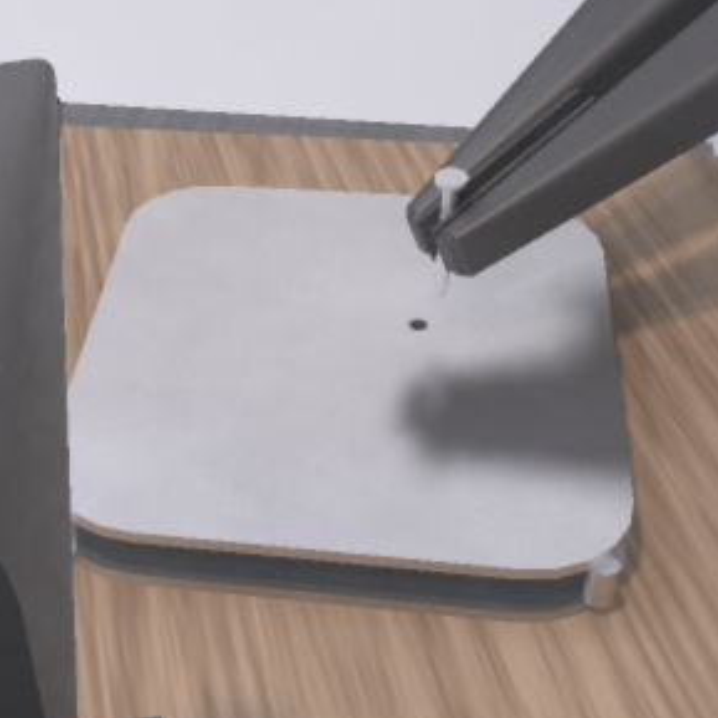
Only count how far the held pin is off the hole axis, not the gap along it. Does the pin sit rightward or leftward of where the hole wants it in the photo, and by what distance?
Rightward, 3.8 mm
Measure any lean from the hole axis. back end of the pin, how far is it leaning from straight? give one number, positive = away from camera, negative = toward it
-4°
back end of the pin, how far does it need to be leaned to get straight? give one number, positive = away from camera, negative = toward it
+4°
